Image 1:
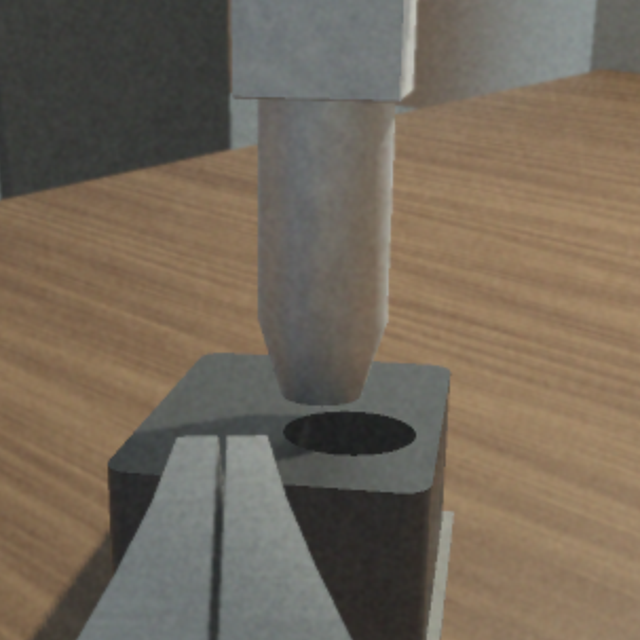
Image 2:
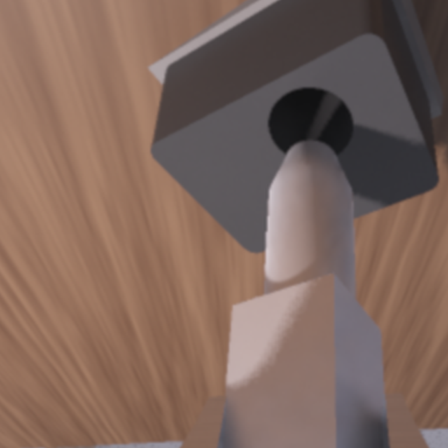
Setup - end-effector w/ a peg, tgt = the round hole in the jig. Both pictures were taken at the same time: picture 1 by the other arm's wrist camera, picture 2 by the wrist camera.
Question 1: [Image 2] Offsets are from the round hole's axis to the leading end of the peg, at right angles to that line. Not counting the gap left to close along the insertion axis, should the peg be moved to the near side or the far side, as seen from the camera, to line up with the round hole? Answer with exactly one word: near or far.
near
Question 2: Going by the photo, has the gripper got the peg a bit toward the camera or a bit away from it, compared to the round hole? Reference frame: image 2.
A bit away from the camera, 7.8 mm.
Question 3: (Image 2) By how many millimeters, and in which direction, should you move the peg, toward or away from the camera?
7.8 mm toward the camera
